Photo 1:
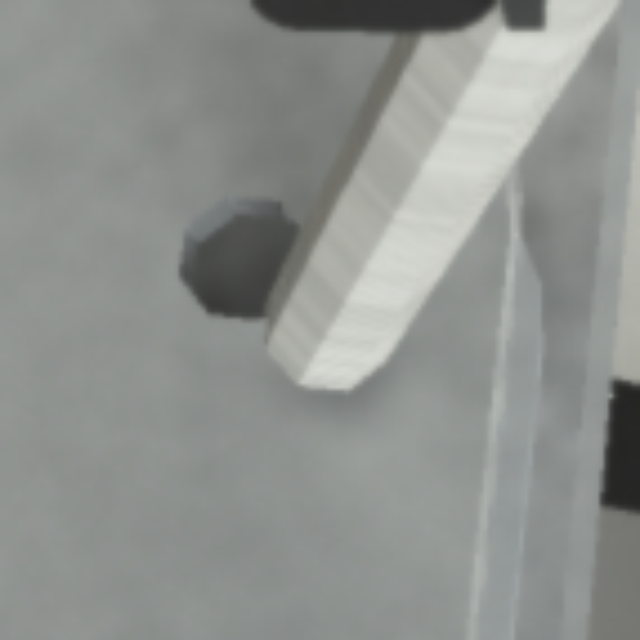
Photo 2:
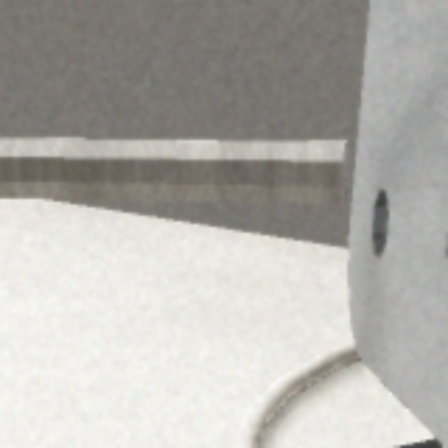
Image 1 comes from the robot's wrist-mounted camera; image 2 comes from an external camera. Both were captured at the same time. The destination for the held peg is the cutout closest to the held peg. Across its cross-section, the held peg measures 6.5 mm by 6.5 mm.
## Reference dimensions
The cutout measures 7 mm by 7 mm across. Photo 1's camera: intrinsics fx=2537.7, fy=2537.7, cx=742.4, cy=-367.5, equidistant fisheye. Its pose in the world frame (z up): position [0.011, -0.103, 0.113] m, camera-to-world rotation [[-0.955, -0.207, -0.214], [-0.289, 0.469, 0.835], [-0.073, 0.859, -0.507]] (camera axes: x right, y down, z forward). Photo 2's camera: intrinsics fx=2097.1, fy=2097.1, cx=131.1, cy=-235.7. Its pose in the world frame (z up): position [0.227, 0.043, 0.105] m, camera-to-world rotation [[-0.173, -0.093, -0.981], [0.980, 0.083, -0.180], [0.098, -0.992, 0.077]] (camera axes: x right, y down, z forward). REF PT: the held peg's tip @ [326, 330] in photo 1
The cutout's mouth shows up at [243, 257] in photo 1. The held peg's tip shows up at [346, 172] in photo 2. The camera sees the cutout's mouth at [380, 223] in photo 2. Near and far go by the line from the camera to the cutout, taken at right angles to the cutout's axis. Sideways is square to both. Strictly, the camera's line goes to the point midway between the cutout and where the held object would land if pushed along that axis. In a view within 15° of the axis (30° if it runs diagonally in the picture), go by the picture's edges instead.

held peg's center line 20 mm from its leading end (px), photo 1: [402, 195]
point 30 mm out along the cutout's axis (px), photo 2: [97, 199]
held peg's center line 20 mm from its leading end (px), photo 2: [163, 170]
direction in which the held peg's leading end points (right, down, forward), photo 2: [0.98, -0.02, -0.20]
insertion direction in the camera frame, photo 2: [0.99, 0.11, 0.09]
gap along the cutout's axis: 0.29 cm
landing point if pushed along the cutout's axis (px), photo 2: [372, 175]
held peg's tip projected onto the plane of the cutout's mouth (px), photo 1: [333, 343]

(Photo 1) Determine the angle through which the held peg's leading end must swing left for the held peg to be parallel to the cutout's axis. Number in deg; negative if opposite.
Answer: -18

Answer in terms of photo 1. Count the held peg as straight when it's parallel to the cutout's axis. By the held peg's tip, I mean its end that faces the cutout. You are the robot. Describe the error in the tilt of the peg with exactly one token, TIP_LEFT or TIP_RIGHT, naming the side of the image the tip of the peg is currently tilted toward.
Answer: TIP_LEFT

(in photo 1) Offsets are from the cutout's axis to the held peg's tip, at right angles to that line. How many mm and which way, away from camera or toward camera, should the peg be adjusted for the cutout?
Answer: 6.8 mm away from the camera.

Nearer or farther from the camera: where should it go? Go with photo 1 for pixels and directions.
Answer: farther
